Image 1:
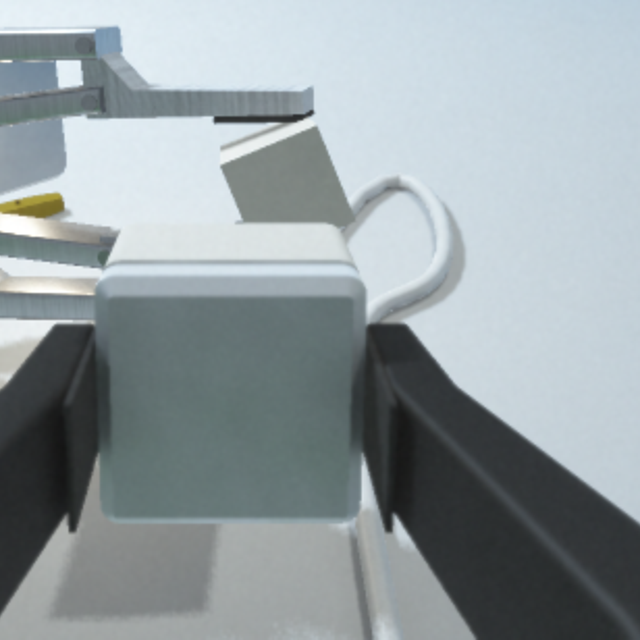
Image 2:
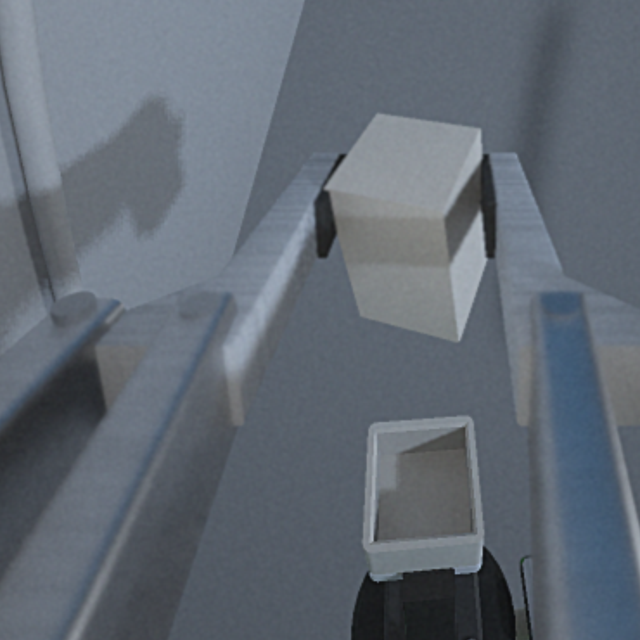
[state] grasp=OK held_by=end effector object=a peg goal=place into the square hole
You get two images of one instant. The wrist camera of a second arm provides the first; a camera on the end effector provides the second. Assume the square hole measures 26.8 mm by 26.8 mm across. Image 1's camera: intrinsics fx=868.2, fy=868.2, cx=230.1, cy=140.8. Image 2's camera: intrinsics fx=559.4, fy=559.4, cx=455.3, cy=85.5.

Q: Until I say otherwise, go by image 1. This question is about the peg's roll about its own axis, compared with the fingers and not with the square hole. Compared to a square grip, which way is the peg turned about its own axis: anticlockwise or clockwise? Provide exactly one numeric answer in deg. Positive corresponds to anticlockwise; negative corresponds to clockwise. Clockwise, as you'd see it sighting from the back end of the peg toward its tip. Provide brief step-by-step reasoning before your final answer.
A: Across its tip, its midline runs from (239, 213) to (336, 173)
Square in the fingers, that would run from (235, 197) to (340, 189)
So it's rolled about 18° clockwise
Answer: -18
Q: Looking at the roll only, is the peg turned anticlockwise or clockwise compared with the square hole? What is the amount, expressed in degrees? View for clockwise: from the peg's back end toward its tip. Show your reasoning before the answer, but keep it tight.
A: Across its tip, its midline runs from (239, 213) to (336, 173)
Matched to the square hole, that would run from (235, 193) to (340, 193)
So it's rolled about 22° clockwise
Answer: Clockwise, 22°
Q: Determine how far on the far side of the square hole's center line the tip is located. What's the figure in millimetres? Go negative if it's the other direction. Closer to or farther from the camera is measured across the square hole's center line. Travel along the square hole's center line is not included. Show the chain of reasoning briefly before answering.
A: Image 1: tip at (288, 193), square hole at (230, 330)
Image 2: tip at (427, 285), square hole at (422, 478)
Let g be the gap along the axis, d the offset away from image 1's camera, and s the offset to the right in image 1
s ≈ 13.2 mm
In image 1 it looks 30.0 mm out along the axis: 0.39 g - 0.91 d + 0.12 s = 30.0
In image 2 it looks 37.1 mm out along the axis: 0.36 g + 0.17 d + 0.92 s = 37.1
Solving: g = 69.9 mm, d = -1.3 mm
Answer: -1.3
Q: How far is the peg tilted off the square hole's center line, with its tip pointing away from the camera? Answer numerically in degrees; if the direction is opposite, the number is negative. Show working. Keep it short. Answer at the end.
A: Tip at (288, 193)
30 mm back along its center line: (280, 174)
If it were straight, that would be at (280, 165)
The difference has a component of 8.7 px further from the camera
At about 3.79 px/mm, that's 8.7 / 3.79 = 2.3 mm
Its back end leans asin(2.3 / 30) = 4° that way, so its tip points nearer to the camera
Answer: -4
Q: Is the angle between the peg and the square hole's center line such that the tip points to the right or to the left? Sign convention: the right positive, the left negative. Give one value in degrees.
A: 1
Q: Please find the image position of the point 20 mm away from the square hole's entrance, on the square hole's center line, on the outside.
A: (230, 283)
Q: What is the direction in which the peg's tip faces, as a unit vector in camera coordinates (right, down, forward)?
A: [0.00, 0.10, -0.99]
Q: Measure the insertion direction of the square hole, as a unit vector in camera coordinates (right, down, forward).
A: [0.00, 0.18, -0.98]
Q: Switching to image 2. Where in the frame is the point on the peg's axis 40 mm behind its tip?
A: (406, 157)
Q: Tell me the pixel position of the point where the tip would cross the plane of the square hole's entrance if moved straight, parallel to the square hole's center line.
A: (432, 429)
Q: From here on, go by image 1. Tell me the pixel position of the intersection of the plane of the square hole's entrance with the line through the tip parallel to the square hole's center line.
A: (319, 308)
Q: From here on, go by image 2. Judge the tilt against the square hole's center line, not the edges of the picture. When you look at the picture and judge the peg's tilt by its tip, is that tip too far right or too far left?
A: The tip is too far right.
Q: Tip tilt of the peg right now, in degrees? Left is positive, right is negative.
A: -4°
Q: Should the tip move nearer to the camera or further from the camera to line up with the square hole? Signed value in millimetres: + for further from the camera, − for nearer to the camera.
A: -12.8
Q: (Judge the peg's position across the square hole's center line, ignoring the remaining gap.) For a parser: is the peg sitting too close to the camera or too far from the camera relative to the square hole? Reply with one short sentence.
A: It is too far from the camera.
